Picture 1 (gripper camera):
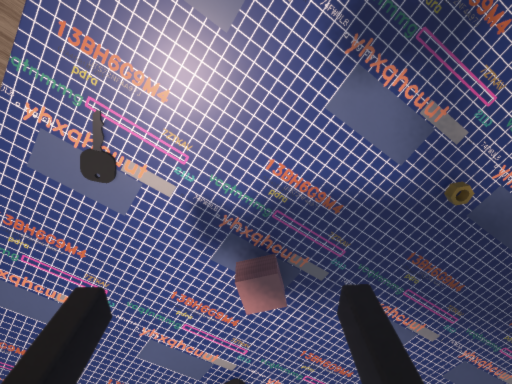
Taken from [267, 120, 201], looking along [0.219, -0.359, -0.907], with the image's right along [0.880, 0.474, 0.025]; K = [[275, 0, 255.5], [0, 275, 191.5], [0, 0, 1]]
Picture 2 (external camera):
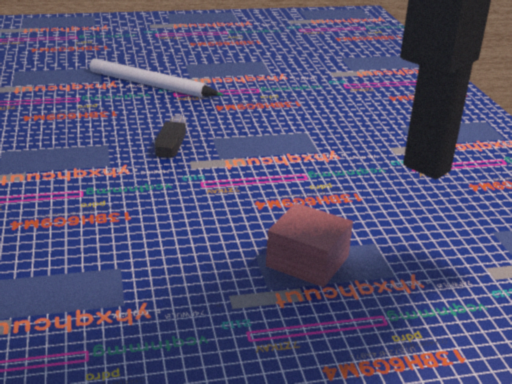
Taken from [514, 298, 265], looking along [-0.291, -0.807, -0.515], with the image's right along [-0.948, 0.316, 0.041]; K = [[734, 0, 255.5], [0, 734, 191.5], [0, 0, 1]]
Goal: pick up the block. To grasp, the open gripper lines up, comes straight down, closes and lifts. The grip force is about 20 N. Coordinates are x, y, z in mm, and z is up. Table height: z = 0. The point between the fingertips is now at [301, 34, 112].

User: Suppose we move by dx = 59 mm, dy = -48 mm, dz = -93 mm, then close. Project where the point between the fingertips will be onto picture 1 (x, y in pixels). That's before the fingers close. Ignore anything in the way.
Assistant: [272, 275]

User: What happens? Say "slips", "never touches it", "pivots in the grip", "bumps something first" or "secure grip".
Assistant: secure grip
